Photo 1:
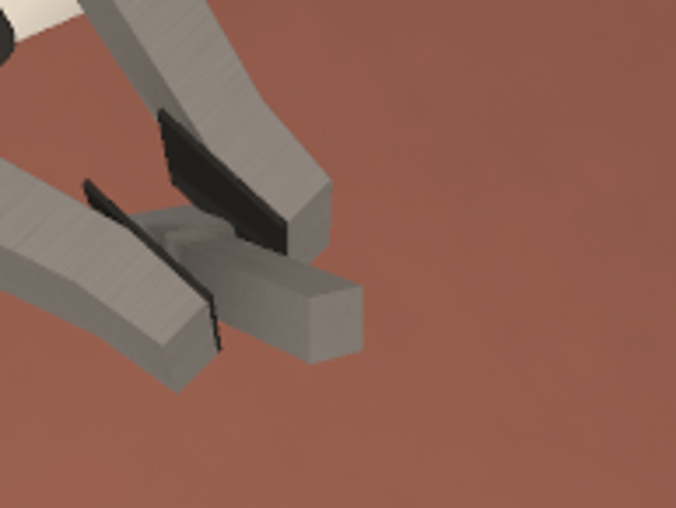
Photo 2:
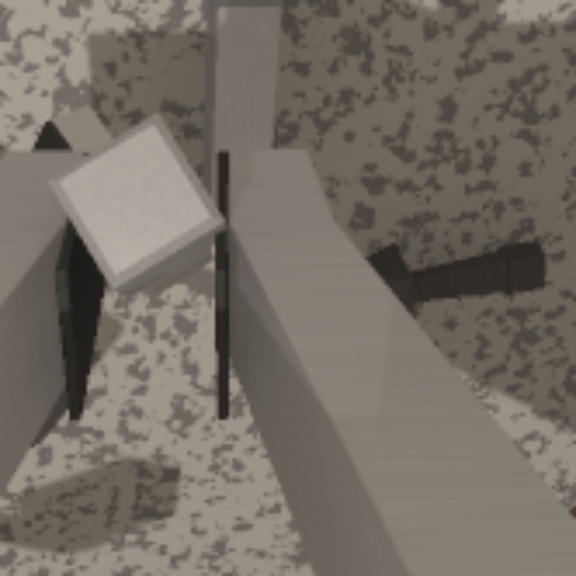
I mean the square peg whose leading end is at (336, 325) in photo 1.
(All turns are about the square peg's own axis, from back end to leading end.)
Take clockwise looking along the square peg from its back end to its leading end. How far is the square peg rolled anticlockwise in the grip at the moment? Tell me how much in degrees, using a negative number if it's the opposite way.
31
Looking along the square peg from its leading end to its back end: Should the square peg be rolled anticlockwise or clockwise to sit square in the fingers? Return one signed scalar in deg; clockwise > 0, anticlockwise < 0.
-31
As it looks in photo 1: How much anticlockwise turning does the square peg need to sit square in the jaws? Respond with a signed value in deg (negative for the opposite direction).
31
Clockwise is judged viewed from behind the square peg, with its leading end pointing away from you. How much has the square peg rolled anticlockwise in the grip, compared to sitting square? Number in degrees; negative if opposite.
31
